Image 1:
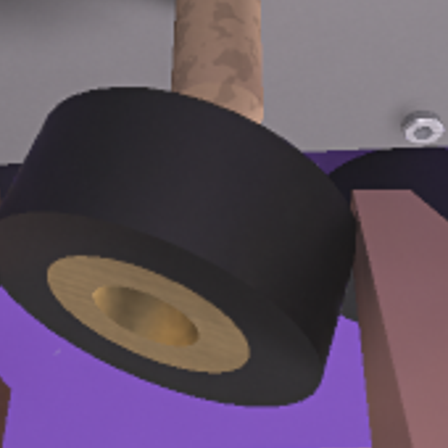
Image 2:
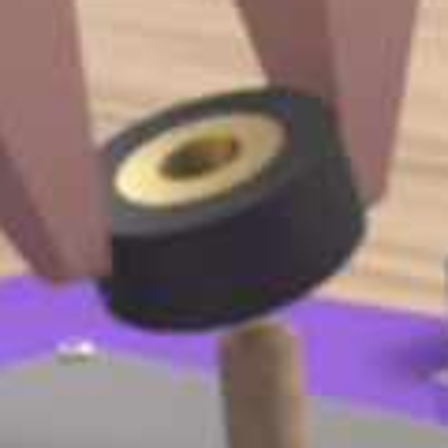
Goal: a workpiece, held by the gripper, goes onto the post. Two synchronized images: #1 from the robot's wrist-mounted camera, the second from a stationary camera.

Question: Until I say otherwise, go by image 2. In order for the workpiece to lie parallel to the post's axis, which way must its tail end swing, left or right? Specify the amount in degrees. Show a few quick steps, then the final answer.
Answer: Leading end at [235, 260]
10 mm back along its center line: [209, 187]
If it were straight, that would be at [227, 177]
The difference has a component of 18.4 px left
At about 8.63 px/mm, that's 18.4 / 8.63 = 2.1 mm
Its tail end leans asin(2.1 / 10) = 12° that way, so its leading end points right
Final answer: Right, 12°
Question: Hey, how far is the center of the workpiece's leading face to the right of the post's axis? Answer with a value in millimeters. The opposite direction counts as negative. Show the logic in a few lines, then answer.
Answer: Leading end at [235, 260], post at [256, 321]
Gap along the axis ≈ 7.7 mm
Pushed straight on, it lands at [241, 324]
Its miss has a component of 14.6 px left
Scale that way ≈ 8.49 px/mm
Offset = 14.6 / 8.49 = 1.7 mm
Final answer: -1.7
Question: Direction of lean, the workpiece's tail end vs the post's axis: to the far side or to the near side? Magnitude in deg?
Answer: Near side, 14°
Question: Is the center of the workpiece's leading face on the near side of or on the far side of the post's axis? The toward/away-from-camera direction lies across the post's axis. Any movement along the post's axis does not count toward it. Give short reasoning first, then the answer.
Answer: Image 2: leading end at [235, 260], post at [256, 321]
Image 1: leading end at [197, 187], post at [216, 127]
Let g be the gap along the axis, d the offset away from image 2's camera, and s the offset to the right in image 2
s ≈ -1.7 mm
In image 2 it looks 7.3 mm out along the axis: 0.97 g + 0.25 d = 7.3
In image 1 it looks 5.9 mm out along the axis: 0.79 g - 0.52 d + 0.34 s = 5.9
Solving: g = 7.7 mm, d = -0.7 mm
Final answer: Near side
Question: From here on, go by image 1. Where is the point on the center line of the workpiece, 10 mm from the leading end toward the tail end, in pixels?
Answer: [161, 277]
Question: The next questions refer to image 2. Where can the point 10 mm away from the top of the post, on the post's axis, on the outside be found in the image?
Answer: [248, 239]
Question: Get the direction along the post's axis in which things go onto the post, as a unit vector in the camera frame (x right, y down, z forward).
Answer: [0.08, 0.96, 0.26]
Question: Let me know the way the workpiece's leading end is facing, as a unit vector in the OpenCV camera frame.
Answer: [0.27, 0.83, 0.49]
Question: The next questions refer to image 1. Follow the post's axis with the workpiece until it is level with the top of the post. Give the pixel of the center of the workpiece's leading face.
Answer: [198, 125]
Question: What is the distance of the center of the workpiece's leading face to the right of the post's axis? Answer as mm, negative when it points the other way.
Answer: -1.8
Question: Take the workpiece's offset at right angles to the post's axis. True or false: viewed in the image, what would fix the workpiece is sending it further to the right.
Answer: True
